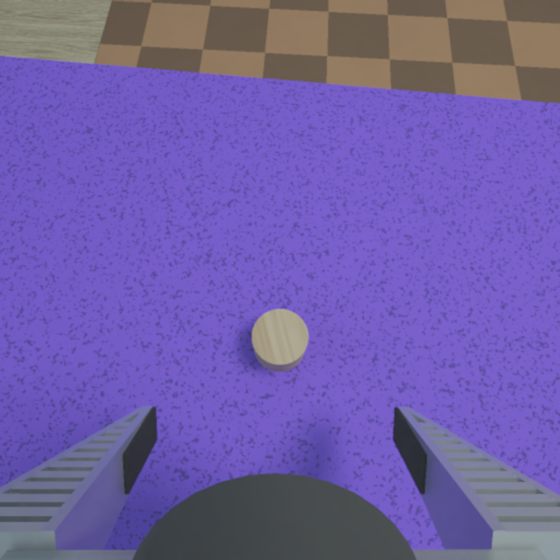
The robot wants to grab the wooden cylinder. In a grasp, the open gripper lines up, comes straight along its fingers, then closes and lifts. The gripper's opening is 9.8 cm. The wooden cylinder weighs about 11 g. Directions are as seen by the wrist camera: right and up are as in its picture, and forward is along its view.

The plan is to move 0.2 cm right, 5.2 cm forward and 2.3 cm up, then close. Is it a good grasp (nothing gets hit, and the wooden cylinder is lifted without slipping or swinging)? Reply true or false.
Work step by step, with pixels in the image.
Open fingertips: [188, 346] and [371, 347]
Their height above the table: 2.1 cm
Way in: clear.
The fingers overlap it by 0.9 cm from their tips.
Width at the pads: 2.9 cm
Once gripped, the pads press on it head-on.
Weight: about 11 g
Center of mass: [279, 341]
The pads can hold that.
Answer: true

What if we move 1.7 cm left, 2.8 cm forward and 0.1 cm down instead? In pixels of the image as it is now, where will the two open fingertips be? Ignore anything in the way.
[138, 406] and [342, 406]

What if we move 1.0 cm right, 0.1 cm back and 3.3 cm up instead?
[181, 344] and [418, 344]
